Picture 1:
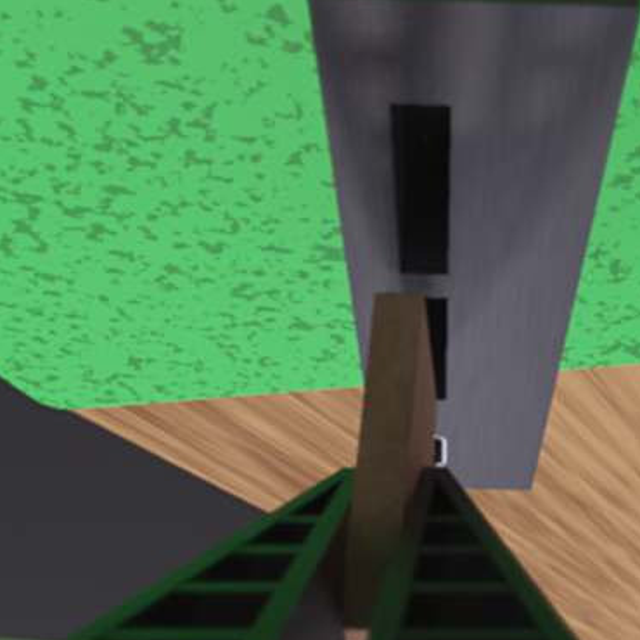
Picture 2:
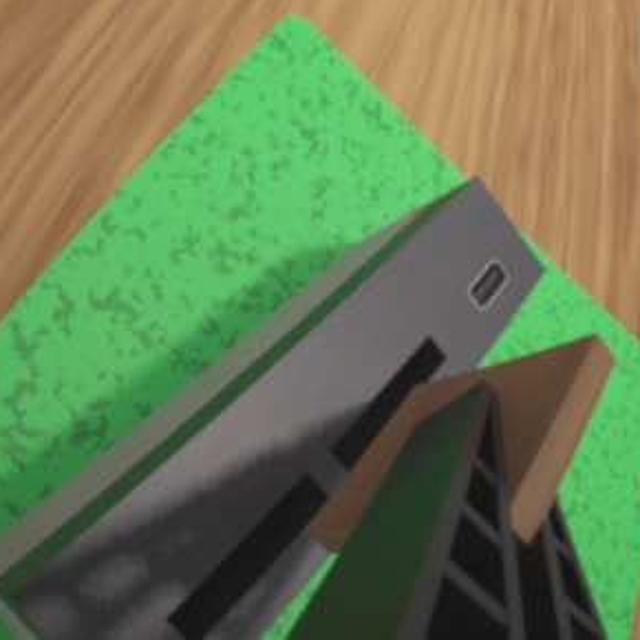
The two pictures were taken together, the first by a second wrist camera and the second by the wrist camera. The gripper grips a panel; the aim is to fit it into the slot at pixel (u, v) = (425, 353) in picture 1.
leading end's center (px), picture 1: (409, 356)
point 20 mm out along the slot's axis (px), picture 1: (421, 466)
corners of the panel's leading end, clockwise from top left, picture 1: (374, 291), (423, 293), (437, 408), (398, 406)
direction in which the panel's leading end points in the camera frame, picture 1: [0.06, -0.91, 0.41]
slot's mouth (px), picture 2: (392, 400)
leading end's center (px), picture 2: (375, 464)
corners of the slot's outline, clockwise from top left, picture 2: (429, 334), (447, 357), (350, 475), (327, 448)
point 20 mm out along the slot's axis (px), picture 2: (457, 380)
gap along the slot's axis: 10.2 mm
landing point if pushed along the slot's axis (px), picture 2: (343, 470)
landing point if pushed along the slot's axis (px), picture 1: (412, 294)
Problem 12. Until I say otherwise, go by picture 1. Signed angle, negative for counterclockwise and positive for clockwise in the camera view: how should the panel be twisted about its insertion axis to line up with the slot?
2.6°
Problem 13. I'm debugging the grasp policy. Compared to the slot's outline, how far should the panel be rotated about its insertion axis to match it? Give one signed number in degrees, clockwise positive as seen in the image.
2.6°
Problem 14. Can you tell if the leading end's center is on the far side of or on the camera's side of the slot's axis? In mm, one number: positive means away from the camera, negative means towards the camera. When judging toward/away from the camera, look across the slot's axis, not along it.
-20.7
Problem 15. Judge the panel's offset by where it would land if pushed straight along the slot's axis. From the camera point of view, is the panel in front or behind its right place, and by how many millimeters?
In front, 20.7 mm
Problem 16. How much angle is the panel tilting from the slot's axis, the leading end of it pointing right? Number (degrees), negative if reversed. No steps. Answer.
+2.4
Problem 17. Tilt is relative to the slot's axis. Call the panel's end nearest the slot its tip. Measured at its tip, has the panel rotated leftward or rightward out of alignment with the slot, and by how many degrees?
Rightward, 2.4°
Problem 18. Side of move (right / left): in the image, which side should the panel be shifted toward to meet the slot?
Right
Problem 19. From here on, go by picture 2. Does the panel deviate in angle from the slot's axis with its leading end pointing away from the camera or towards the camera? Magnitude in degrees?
towards, 1.1°
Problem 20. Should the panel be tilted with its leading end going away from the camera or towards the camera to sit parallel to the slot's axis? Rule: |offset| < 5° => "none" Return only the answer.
none
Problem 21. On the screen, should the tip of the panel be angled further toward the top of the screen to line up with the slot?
No
